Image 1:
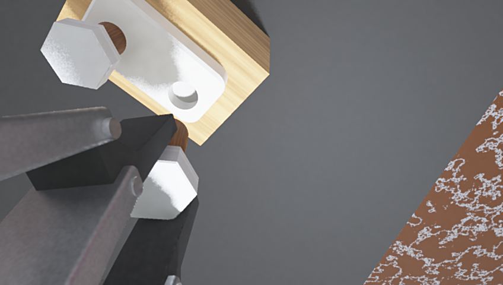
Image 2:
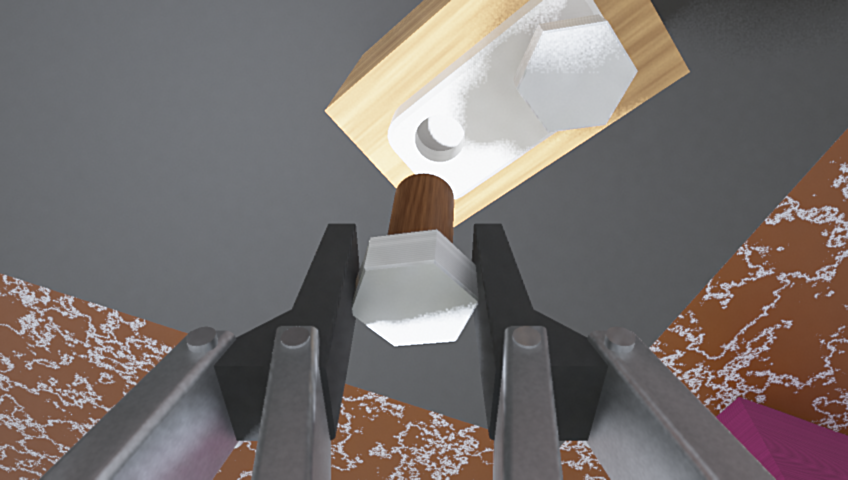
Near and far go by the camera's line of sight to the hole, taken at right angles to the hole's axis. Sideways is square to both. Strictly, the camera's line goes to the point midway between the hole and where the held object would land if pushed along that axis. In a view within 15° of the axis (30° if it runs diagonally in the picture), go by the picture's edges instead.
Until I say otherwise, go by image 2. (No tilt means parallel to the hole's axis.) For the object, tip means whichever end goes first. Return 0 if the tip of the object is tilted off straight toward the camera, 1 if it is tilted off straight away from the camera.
0

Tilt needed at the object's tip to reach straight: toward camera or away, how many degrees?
Away, 8°

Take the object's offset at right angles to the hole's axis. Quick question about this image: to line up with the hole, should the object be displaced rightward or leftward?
It should be displaced rightward.

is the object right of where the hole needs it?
no

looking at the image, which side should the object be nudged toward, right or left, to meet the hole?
right

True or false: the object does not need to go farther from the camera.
True
